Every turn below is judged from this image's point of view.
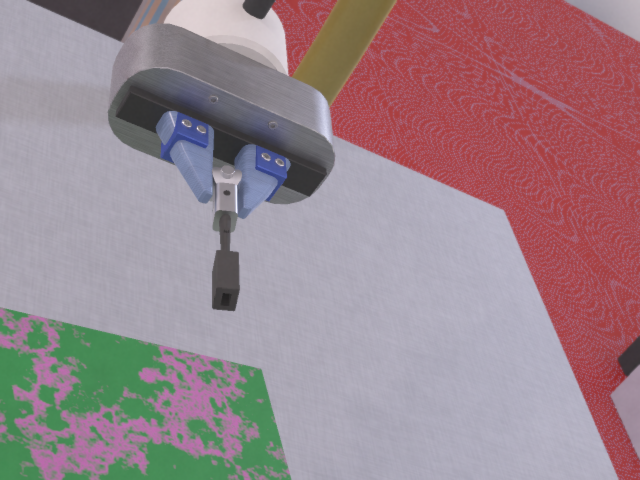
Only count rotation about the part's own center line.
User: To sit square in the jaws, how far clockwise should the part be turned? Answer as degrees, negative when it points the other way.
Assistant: 20

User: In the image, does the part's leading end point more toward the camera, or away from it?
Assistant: toward
